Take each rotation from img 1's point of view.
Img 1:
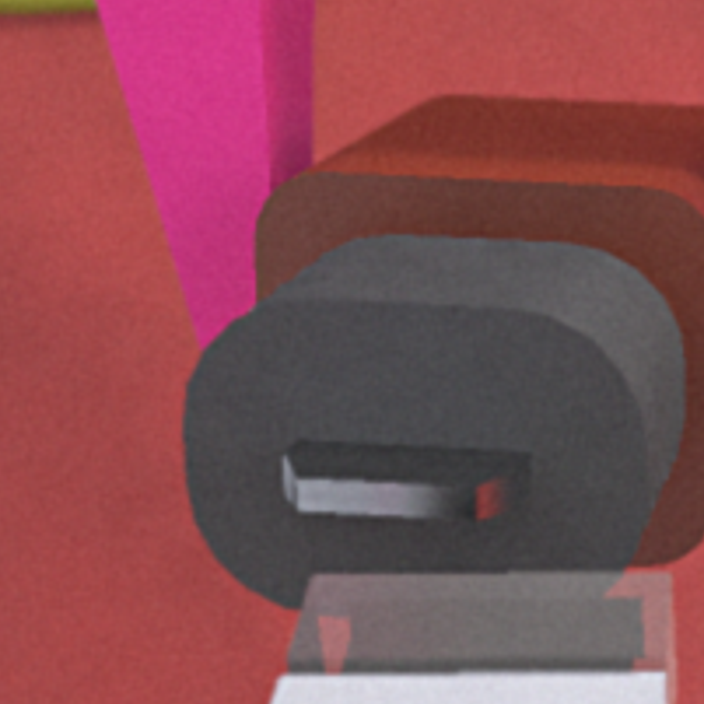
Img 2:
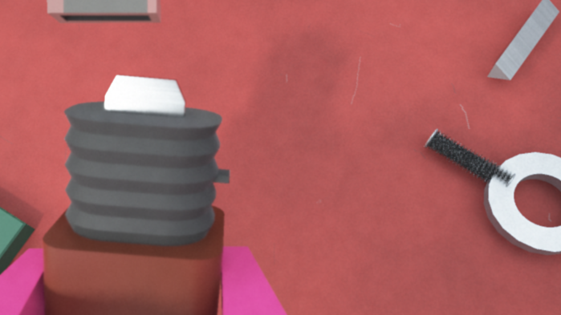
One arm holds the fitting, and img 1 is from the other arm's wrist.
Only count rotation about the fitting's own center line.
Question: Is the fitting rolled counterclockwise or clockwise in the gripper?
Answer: Clockwise
